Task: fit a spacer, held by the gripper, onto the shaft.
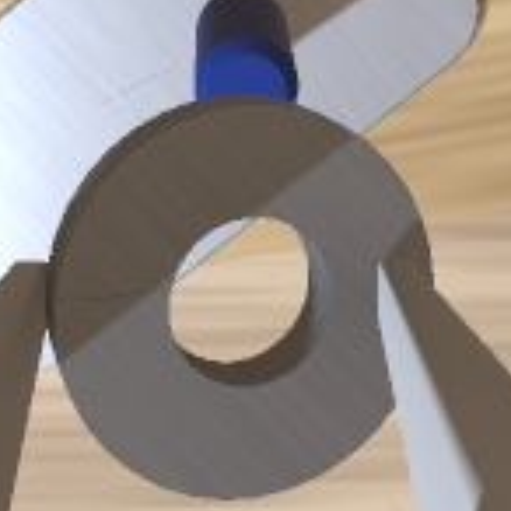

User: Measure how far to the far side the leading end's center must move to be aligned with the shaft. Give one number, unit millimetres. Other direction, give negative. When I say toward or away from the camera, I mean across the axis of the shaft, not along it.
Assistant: -10

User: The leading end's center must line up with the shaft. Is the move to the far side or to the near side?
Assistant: near side

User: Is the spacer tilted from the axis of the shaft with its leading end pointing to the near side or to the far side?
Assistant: far side

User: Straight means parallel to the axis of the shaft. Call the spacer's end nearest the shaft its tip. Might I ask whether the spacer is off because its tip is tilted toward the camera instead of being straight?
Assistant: No

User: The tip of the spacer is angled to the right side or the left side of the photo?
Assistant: It is angled to the left side.

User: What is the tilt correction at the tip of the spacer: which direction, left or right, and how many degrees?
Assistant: Right, 16°
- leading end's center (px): [232, 281]
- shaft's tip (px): [246, 91]
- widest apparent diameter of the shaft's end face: 78 px
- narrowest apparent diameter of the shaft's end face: 74 px
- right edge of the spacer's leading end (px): [406, 257]
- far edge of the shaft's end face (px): [248, 128]
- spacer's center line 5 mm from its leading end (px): [244, 294]
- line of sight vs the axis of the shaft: 20 degrees
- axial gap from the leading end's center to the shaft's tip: 36 mm
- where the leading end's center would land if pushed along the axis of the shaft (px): [228, 160]
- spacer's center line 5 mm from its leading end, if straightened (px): [233, 303]
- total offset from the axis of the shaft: 11 mm
